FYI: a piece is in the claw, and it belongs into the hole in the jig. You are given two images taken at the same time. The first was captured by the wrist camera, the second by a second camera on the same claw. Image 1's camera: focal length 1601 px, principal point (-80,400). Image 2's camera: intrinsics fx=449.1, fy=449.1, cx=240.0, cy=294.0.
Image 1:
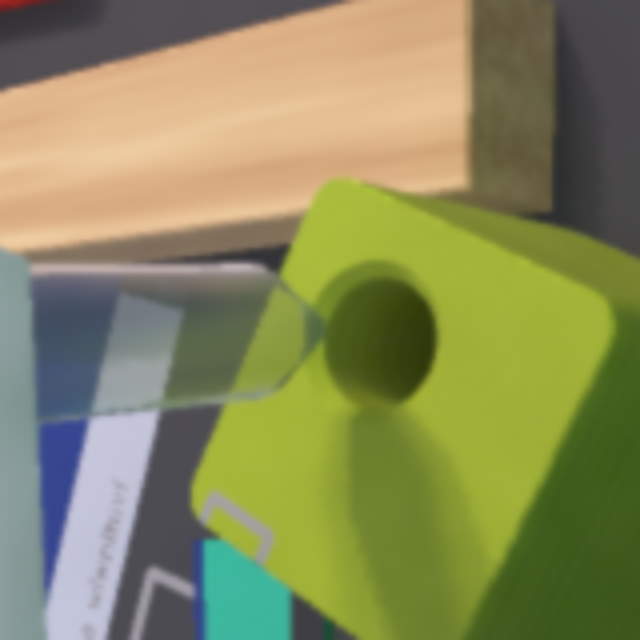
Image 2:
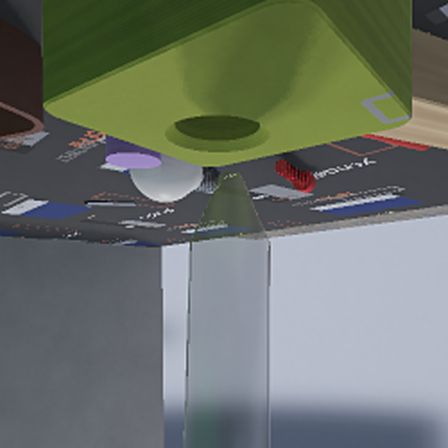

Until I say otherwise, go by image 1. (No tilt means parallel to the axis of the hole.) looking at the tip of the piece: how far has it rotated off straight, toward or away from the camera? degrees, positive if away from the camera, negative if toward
+6°
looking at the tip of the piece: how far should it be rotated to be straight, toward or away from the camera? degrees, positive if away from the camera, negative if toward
-6°
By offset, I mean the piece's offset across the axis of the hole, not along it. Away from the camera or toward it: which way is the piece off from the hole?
away
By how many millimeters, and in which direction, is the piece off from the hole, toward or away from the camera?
3.1 mm away from the camera
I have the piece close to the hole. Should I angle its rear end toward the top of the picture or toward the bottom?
Top
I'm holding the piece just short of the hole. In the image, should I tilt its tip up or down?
Down
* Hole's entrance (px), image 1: (370,342)
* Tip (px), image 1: (312,328)
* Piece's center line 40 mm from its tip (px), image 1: (64,343)
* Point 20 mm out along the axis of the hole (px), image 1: (248,326)
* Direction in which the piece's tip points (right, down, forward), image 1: [0.72, -0.06, 0.69]
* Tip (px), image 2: (231,175)
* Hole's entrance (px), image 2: (217,135)
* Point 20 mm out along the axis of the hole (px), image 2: (218,255)
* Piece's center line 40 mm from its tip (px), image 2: (227,412)
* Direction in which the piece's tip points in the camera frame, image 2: [0.01, -0.99, 0.14]
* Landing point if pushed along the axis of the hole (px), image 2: (230,140)
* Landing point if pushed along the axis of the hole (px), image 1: (346,333)
